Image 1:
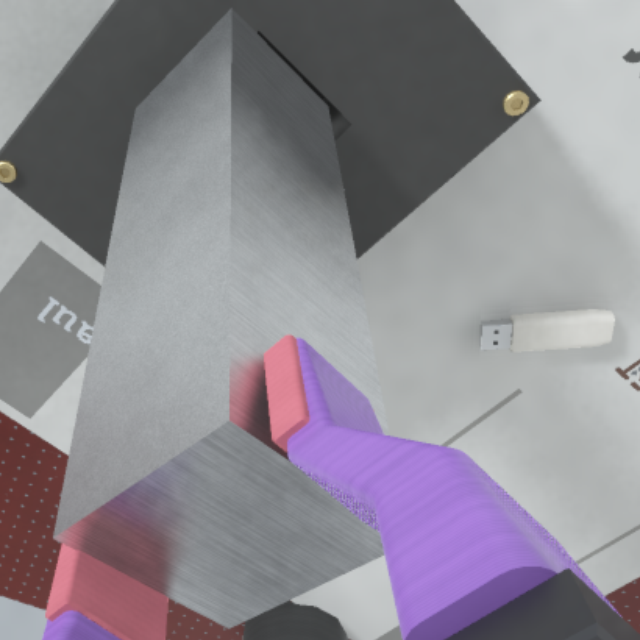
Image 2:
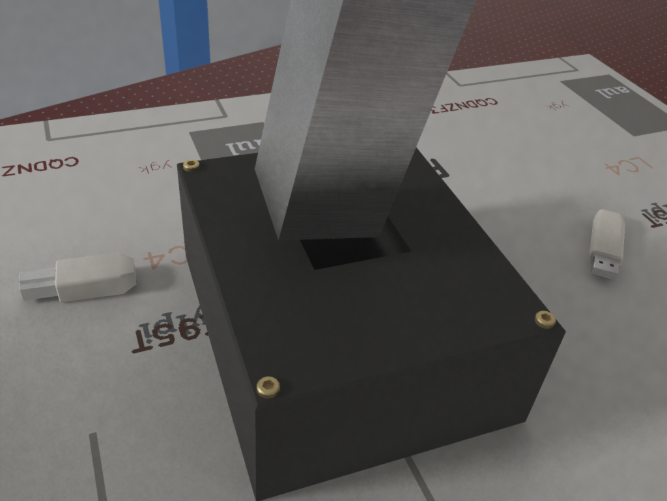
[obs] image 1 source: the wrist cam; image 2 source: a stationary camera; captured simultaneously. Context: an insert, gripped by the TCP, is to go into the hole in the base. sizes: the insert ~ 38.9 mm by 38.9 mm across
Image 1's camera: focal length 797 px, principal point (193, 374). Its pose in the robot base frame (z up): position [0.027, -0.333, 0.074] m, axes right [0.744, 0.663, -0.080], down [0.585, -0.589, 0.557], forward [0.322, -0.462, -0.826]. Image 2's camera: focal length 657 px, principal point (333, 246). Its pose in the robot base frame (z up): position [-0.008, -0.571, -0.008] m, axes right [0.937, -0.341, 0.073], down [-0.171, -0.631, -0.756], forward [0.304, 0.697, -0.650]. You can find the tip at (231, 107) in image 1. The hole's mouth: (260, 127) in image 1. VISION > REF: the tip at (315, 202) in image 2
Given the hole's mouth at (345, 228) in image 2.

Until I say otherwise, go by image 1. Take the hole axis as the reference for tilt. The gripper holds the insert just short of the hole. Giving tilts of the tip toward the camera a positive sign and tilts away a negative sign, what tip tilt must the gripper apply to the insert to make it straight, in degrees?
-10.1°
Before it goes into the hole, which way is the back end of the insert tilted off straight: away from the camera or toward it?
The back end is tilted 10.1° away from the camera.
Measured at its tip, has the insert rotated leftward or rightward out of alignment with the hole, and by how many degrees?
Leftward, 3.0°
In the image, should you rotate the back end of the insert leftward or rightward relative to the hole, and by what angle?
Leftward, 3.0°
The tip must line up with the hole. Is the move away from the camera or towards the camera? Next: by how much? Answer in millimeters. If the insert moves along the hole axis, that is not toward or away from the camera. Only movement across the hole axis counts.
Away, 9.2 mm
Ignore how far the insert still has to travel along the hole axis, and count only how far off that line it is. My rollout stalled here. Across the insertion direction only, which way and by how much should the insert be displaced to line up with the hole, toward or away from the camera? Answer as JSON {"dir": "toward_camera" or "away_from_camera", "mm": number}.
{"dir": "away_from_camera", "mm": 9.2}
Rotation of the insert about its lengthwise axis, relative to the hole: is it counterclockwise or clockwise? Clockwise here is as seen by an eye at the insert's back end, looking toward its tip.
Clockwise
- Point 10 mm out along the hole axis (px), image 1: (259, 137)
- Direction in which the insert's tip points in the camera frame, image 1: [0.04, -0.70, 0.72]
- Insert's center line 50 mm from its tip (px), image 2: (350, 87)
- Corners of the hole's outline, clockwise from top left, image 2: (283, 206), (372, 192), (411, 251), (314, 270)
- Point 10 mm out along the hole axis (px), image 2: (347, 208)
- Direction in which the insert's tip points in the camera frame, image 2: [-0.25, 0.70, 0.67]
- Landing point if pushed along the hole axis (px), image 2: (313, 231)
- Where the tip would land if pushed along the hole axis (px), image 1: (233, 94)
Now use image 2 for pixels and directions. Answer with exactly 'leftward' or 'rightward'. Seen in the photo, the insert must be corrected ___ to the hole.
rightward
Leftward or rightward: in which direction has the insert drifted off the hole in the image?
Leftward
